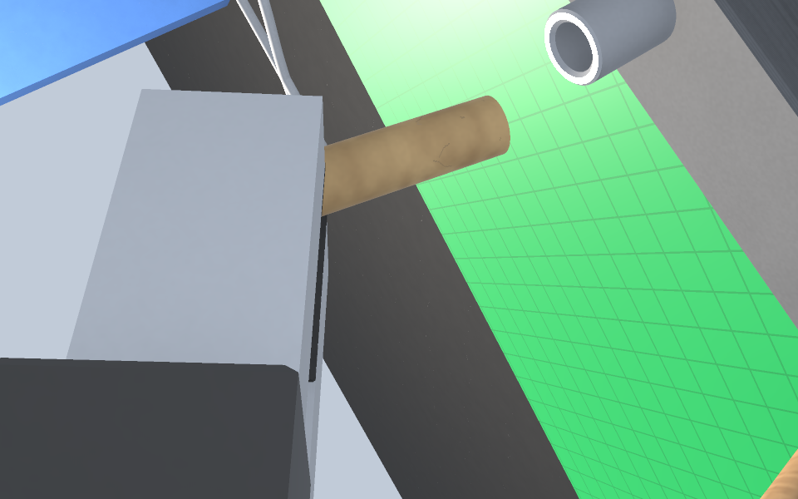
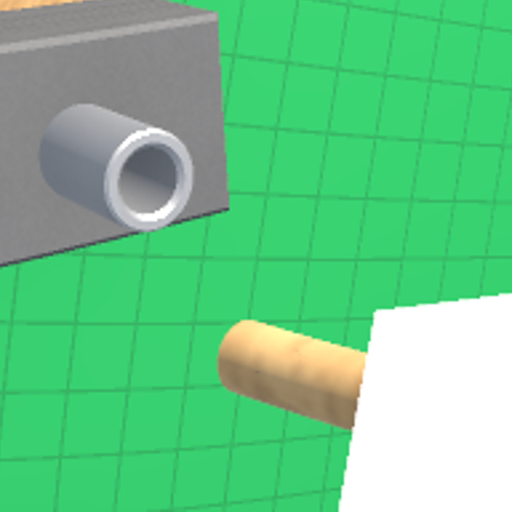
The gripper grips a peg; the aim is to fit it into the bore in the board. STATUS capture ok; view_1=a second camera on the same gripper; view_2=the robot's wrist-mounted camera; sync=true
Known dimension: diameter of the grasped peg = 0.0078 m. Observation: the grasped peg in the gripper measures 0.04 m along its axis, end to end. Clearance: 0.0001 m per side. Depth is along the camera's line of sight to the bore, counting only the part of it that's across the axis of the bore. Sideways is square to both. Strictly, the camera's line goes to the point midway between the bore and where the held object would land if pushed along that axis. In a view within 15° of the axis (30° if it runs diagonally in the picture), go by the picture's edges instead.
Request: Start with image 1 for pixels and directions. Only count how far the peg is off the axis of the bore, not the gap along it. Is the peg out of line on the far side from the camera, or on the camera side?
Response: On the camera side, 13 mm.
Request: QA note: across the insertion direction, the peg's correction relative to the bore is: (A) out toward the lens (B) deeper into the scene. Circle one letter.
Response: B
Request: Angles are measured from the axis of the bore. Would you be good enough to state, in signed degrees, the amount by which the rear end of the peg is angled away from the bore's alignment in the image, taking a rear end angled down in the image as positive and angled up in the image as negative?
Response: -10.4°
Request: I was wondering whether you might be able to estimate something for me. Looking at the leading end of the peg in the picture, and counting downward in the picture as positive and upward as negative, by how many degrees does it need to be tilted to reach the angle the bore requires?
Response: -10.4°
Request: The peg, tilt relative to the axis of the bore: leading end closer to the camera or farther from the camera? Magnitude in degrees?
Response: 2.7° closer
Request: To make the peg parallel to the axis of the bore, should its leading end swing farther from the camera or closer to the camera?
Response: Farther
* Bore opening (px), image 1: (570, 49)
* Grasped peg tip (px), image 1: (493, 125)
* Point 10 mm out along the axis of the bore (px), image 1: (521, 76)
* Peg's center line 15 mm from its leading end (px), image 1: (388, 159)
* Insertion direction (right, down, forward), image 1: [0.81, -0.49, 0.33]
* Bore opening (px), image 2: (151, 182)
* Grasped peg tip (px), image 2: (243, 356)
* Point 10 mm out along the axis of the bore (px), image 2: (200, 202)
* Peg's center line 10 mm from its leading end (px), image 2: (319, 380)
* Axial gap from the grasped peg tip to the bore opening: 25 mm
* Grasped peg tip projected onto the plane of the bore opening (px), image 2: (113, 288)
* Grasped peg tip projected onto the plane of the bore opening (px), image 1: (633, 45)
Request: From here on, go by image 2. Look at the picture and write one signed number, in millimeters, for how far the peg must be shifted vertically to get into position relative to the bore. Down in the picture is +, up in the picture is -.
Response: -13 mm
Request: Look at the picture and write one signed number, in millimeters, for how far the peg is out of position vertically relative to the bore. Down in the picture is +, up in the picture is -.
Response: +13 mm
